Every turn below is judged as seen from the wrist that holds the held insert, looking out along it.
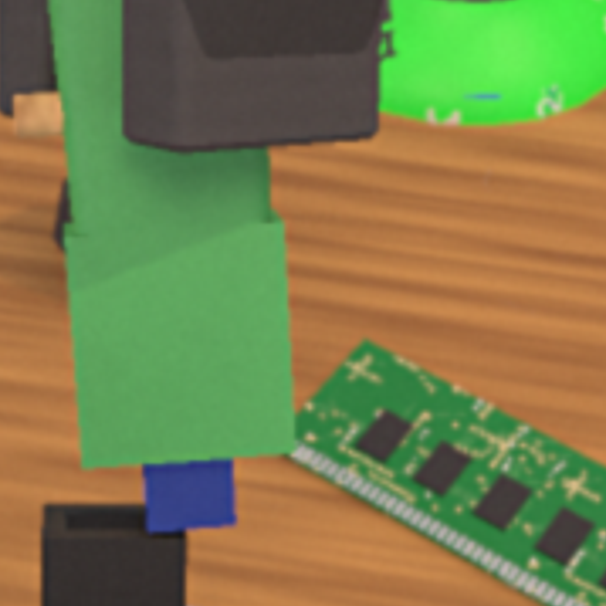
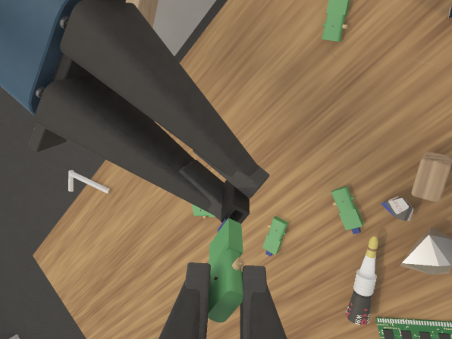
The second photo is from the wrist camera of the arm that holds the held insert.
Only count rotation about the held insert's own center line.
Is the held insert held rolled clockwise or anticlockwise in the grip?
clockwise

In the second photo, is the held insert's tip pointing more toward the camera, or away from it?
away

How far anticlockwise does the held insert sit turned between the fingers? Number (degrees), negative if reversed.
-28
